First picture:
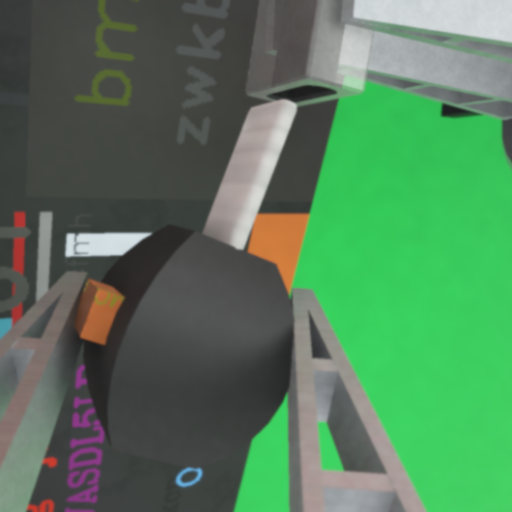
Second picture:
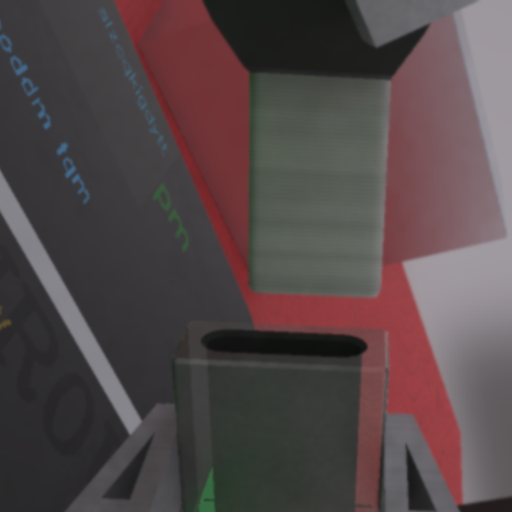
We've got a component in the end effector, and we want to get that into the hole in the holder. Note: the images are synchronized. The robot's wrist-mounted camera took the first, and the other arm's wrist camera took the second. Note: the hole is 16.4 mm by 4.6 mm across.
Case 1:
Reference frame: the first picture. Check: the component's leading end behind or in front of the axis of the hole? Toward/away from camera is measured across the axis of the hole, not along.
in front
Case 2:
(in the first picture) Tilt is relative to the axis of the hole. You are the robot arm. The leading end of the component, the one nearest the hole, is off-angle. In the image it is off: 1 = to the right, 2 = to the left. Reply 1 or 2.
1
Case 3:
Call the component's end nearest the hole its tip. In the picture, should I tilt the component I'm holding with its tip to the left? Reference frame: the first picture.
Yes
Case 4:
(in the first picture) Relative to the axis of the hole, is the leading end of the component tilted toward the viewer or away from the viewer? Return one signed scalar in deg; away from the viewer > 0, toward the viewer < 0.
6
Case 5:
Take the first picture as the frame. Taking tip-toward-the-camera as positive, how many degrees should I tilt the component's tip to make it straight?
6 degrees
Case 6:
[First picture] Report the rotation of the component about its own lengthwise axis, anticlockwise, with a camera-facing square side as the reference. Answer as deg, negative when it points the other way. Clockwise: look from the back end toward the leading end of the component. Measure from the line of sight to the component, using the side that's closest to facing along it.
-20
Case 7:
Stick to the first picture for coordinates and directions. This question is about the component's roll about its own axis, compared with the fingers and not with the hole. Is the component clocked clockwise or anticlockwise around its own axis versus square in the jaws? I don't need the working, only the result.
clockwise
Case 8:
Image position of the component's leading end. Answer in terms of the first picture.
[272, 107]
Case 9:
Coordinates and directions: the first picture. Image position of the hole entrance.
[299, 94]
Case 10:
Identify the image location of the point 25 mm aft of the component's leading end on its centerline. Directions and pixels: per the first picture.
[214, 260]
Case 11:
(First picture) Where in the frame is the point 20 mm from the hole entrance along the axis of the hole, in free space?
[279, 219]
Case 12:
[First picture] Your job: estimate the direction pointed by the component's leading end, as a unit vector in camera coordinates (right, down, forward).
[0.36, -0.93, -0.02]
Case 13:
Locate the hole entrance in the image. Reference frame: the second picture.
[284, 343]
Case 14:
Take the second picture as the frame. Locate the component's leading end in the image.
[314, 293]
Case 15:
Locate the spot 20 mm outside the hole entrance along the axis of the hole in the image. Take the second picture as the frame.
[284, 150]
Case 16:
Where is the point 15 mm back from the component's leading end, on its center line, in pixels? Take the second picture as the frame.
[318, 150]
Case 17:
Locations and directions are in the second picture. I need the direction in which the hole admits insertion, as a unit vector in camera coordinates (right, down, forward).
[-0.05, 0.87, 0.49]
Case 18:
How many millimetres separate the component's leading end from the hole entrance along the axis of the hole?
3.5 mm
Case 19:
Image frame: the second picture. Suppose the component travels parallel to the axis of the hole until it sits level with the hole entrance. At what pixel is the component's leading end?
[314, 322]
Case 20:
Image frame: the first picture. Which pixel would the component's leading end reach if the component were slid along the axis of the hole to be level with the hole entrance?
[276, 84]
